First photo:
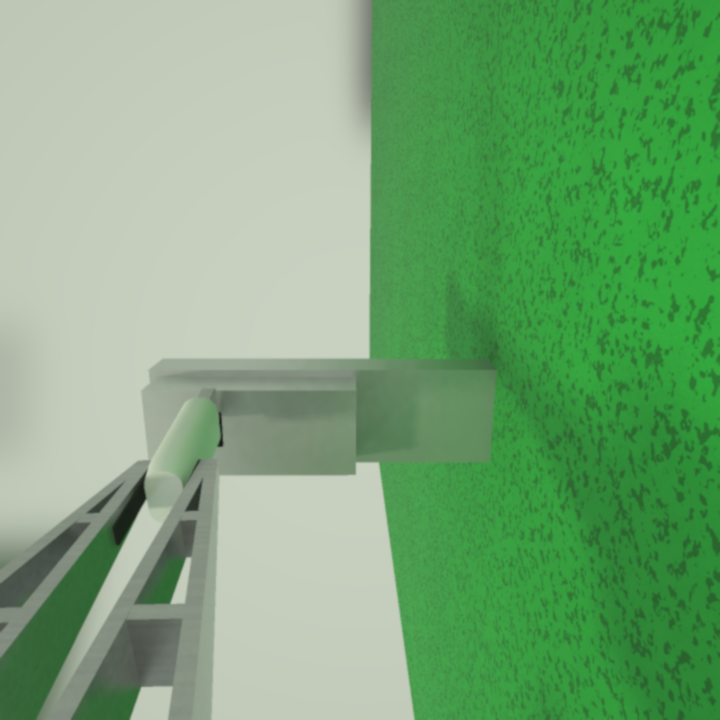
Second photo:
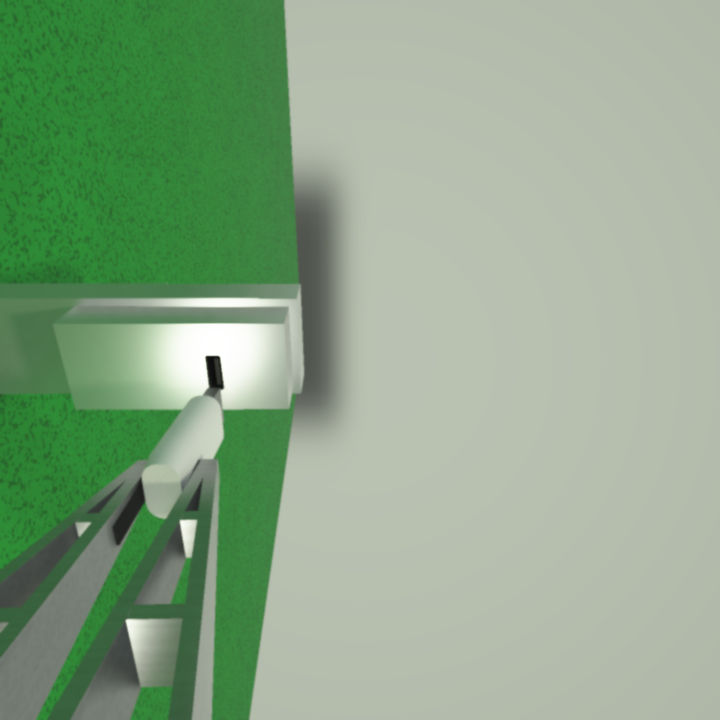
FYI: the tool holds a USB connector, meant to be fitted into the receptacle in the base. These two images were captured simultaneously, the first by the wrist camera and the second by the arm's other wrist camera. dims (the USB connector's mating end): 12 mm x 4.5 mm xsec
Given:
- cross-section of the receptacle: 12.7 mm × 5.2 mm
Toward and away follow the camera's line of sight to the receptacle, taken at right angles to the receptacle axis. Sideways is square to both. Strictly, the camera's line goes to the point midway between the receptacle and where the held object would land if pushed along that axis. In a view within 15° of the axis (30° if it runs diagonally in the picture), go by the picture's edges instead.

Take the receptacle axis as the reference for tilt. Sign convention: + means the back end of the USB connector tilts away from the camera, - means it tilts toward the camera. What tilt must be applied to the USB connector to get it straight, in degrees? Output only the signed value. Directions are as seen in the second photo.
+5.5
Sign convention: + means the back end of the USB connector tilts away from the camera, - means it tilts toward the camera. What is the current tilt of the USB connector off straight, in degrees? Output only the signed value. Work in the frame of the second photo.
-5.5
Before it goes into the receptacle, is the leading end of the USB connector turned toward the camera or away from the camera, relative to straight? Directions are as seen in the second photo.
away
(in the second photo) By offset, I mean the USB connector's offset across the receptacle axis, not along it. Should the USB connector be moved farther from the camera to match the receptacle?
No
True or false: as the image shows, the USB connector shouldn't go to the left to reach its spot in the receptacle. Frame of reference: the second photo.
False
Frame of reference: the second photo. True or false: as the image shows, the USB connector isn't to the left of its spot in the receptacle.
True
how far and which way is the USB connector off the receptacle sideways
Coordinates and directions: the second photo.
4.4 mm right
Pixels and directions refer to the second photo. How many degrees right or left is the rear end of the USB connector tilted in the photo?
4.1° left.
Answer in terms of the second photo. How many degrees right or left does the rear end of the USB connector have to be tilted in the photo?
4.1° right.
